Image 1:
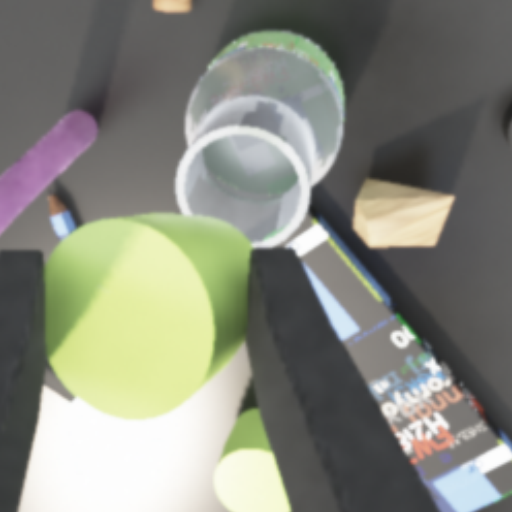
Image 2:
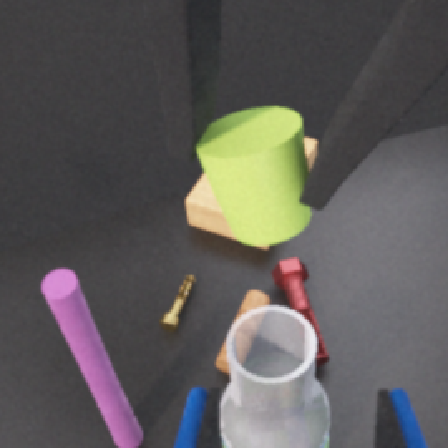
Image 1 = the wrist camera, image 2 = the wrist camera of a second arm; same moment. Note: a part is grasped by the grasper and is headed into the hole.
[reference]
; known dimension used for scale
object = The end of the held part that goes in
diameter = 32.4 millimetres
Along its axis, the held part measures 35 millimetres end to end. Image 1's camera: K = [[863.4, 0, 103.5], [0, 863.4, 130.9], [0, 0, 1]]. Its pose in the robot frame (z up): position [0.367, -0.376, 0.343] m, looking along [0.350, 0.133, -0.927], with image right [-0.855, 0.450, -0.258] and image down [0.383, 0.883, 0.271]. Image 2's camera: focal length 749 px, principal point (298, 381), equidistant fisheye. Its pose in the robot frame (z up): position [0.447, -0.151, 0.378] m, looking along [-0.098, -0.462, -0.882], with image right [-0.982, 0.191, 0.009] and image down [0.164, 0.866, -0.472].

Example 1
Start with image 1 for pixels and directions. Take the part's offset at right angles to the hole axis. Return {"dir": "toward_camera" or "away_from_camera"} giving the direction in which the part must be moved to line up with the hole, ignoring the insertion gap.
{"dir": "away_from_camera"}
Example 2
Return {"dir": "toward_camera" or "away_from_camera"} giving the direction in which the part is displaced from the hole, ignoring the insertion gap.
{"dir": "toward_camera"}
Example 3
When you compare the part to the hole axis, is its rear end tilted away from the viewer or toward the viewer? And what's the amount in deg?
toward, 8°
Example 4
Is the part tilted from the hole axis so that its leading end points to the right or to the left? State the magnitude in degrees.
right, 18°
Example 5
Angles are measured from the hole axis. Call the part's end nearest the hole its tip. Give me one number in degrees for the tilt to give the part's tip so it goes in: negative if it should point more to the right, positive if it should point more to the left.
+18°
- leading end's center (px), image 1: (203, 282)
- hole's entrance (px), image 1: (241, 190)
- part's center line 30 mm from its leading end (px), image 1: (134, 313)
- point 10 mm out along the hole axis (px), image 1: (237, 202)
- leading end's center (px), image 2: (271, 221)
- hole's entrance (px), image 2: (271, 343)
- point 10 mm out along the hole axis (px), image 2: (270, 330)
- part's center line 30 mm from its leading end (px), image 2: (251, 145)
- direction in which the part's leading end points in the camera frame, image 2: [0.19, 0.69, 0.70]
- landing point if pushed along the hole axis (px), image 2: (275, 332)
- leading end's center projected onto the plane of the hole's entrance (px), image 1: (242, 171)
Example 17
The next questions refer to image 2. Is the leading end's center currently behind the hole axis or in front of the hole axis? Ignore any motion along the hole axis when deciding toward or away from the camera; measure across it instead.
behind
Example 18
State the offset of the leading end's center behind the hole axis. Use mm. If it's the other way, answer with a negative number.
5.2
